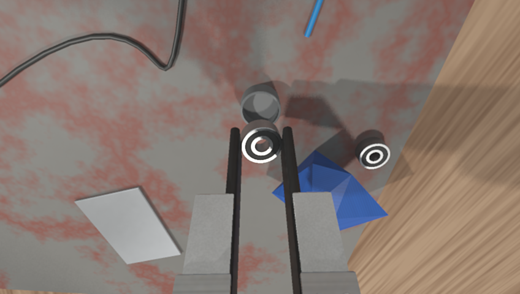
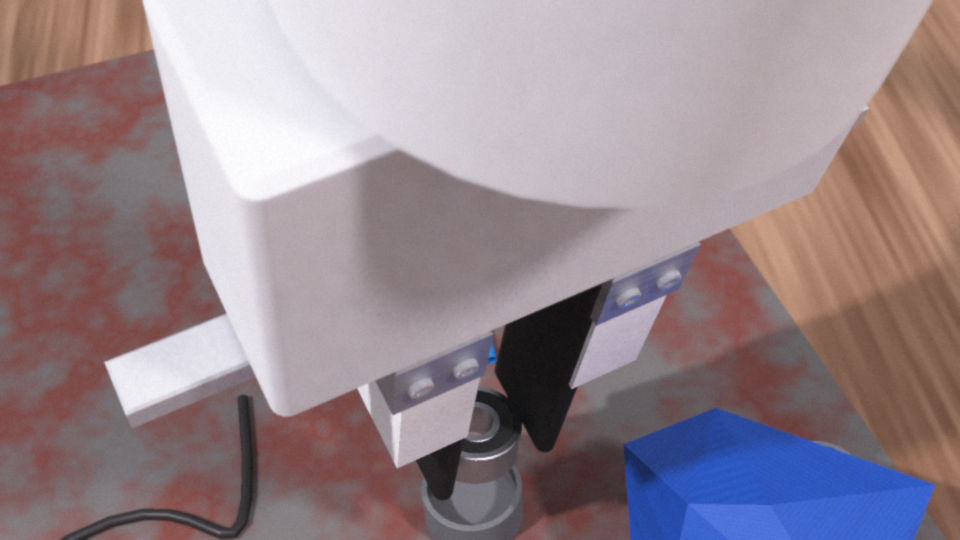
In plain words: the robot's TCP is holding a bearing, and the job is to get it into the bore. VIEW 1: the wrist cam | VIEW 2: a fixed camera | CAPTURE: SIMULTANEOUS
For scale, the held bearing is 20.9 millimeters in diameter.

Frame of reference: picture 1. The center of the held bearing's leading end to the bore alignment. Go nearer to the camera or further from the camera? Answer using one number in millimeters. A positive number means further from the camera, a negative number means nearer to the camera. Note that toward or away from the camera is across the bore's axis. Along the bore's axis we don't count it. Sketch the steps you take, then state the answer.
Picture 1: leading end at (259, 137), bore at (260, 111)
Picture 2: leading end at (472, 445), bore at (471, 485)
Let g be the gap along the axis, d the offset away from picture 1's camera, and s the offset to the right in picture 1
s ≈ -1.0 mm
In picture 1 it looks 13.7 mm out along the axis: 0.42 g + 0.91 d + 0.01 s = 13.7
In picture 2 it looks 8.8 mm out along the axis: 0.54 g - 0.77 d + 0.35 s = 8.8
Solving: g = 23.2 mm, d = 4.4 mm
So: -4.4

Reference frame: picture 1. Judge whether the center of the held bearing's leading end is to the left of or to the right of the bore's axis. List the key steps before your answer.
Leading end at (259, 137), bore at (260, 111)
Gap along the axis ≈ 23.4 mm
Pushed straight in, it lands at (259, 117)
Its miss has a component of 1.6 px to the left
Scale that way ≈ 1.68 px/mm
Offset = 1.6 / 1.68 = 1.0 mm
So: Left

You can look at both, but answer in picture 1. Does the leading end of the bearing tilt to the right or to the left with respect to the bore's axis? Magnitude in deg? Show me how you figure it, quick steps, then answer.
Leading end at (259, 137)
10 mm back along its center line: (262, 147)
If it were straight, that would be at (260, 147)
The difference has a component of 2.5 px to the right
At about 2.01 px/mm, that's 2.5 / 2.01 = 1.2 mm
Its back end leans asin(1.2 / 10) = 7° that way, so its leading end points to the left
So: Left, 7 deg
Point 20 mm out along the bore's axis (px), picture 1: (261, 126)
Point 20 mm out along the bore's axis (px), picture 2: (467, 438)
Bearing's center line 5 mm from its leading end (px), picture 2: (474, 431)
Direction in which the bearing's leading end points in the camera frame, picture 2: [-0.07, 0.71, 0.70]
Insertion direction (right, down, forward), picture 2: [0.04, 0.67, 0.74]
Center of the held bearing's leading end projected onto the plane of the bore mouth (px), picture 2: (476, 501)

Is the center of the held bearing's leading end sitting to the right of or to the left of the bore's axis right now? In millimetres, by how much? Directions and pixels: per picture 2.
Right, 0.9 mm

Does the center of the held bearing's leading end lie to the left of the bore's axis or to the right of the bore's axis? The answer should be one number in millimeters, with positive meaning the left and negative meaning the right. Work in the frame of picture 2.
-0.9

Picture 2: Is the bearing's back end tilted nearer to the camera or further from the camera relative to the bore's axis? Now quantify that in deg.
Further, 3 deg

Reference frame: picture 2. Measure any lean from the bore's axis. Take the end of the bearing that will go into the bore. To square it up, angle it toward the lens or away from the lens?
Away from the lens
